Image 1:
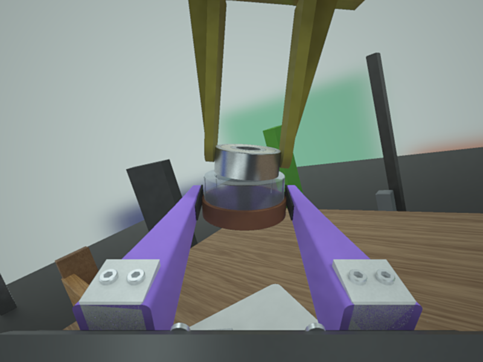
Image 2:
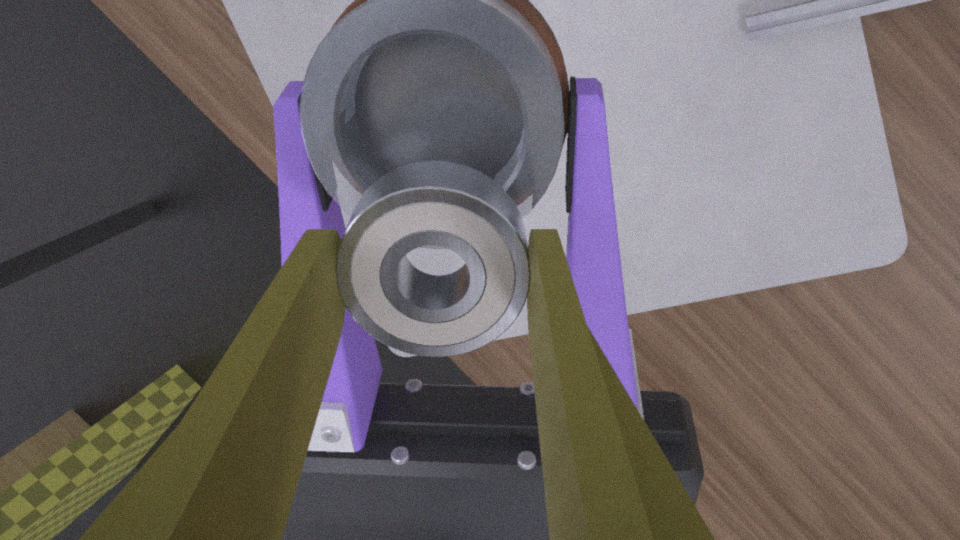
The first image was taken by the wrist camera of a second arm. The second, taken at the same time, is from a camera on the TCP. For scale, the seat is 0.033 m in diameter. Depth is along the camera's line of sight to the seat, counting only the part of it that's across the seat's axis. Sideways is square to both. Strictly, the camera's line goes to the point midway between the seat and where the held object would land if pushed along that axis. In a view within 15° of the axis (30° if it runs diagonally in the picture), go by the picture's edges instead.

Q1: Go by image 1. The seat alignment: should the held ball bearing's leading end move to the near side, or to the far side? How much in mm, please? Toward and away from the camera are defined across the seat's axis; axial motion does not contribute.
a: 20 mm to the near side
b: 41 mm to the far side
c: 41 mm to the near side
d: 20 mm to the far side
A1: d

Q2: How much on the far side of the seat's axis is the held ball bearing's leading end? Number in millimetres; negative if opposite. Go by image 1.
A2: -20

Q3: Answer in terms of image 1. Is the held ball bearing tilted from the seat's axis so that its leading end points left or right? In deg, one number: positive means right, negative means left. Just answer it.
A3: -4

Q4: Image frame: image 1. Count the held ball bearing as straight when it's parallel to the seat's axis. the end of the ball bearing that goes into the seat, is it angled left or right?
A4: left
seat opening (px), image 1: (244, 174)
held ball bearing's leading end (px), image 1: (246, 172)
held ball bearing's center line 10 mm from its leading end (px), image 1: (247, 152)
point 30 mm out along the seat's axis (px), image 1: (244, 122)
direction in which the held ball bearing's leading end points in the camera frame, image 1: [-0.07, 0.97, 0.25]
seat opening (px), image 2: (430, 131)
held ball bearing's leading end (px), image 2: (437, 245)
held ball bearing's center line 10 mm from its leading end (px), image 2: (433, 272)
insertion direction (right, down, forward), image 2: [0.08, -0.48, 0.87]
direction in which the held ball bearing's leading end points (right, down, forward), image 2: [0.01, -0.48, 0.88]
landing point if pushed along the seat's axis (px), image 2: (441, 231)
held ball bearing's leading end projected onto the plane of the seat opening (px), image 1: (246, 183)
